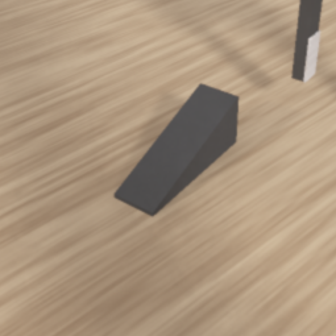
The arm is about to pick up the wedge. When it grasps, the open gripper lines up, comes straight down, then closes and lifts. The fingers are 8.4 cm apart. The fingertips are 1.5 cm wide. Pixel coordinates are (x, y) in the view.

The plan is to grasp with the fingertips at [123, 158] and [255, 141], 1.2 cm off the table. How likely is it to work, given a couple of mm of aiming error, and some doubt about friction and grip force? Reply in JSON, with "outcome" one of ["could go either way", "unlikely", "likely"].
{"outcome": "unlikely"}
